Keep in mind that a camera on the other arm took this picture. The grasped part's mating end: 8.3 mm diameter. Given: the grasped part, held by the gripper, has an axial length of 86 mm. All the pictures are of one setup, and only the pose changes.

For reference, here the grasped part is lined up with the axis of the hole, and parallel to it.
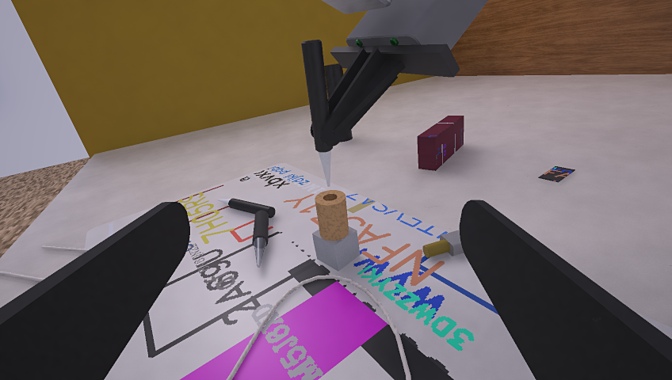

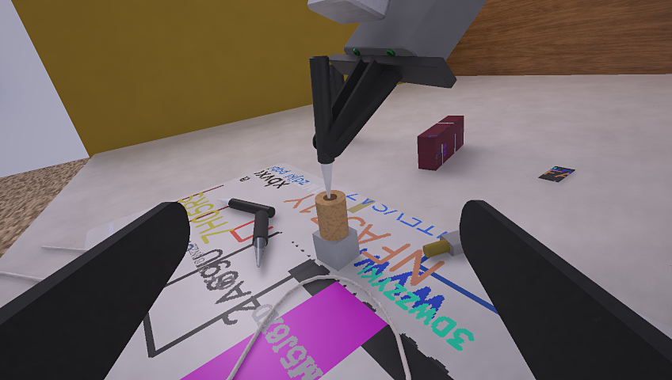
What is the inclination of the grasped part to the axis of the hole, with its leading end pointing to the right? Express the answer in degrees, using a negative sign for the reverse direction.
-2.7
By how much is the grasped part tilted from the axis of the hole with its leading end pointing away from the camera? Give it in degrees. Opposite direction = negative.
-2.7
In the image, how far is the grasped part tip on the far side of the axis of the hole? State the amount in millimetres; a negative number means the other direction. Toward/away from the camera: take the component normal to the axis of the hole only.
-1.2
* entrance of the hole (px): (330, 197)
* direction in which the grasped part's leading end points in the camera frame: [0.05, 0.91, 0.40]
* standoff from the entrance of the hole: 0.4 mm

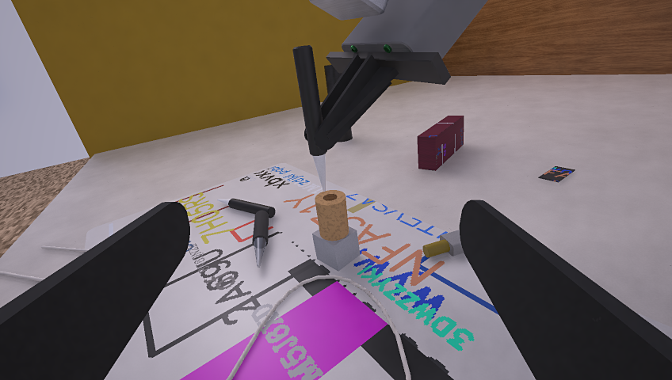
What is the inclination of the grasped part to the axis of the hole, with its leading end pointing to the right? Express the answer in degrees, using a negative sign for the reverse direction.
1.4
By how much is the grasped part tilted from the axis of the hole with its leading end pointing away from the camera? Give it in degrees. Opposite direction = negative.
-4.9
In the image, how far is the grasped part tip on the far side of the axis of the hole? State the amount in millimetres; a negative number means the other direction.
-1.6
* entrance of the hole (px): (330, 197)
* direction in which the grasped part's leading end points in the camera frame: [0.12, 0.92, 0.37]
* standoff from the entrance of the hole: 6.1 mm

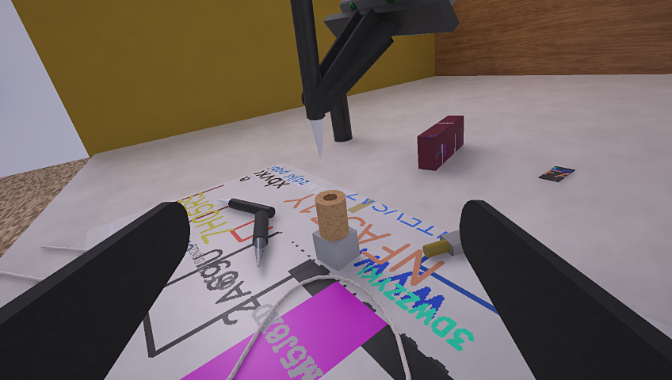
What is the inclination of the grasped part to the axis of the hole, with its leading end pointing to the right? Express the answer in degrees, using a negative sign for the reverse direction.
0.0
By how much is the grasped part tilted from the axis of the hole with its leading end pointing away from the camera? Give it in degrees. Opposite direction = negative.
0.0
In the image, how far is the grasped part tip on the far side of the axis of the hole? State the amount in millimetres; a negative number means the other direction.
-1.1
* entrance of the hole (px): (330, 197)
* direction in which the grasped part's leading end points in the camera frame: [0.09, 0.89, 0.45]
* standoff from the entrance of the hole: 28.4 mm

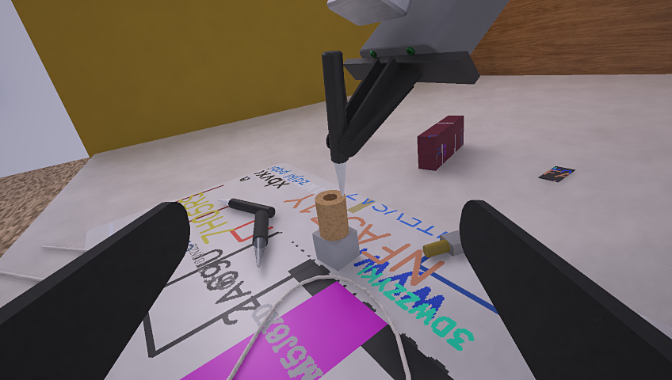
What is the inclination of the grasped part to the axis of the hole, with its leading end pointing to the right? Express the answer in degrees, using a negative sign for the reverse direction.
-1.2
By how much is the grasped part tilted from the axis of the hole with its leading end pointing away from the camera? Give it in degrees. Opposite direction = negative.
2.8
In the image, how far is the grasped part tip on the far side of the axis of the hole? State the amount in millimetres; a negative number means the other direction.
-4.2
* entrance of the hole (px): (330, 197)
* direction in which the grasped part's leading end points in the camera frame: [0.07, 0.87, 0.49]
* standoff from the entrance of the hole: 2.4 mm

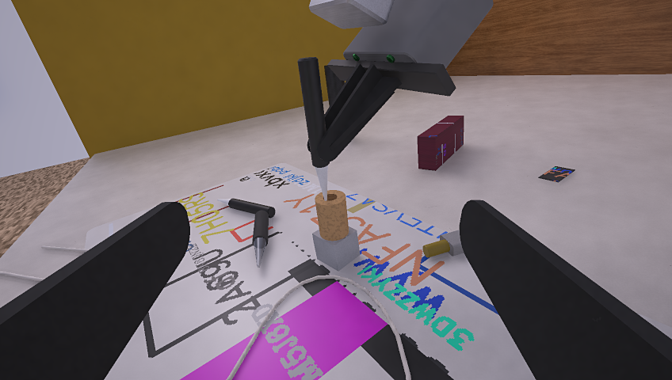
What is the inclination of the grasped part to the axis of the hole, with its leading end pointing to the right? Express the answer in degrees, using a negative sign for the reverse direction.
0.0
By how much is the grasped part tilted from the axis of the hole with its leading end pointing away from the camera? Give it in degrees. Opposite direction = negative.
0.0
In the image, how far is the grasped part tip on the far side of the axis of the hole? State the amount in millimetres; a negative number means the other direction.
-4.0
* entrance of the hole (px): (330, 197)
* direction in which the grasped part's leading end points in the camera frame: [0.09, 0.89, 0.45]
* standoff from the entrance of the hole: 0.4 mm
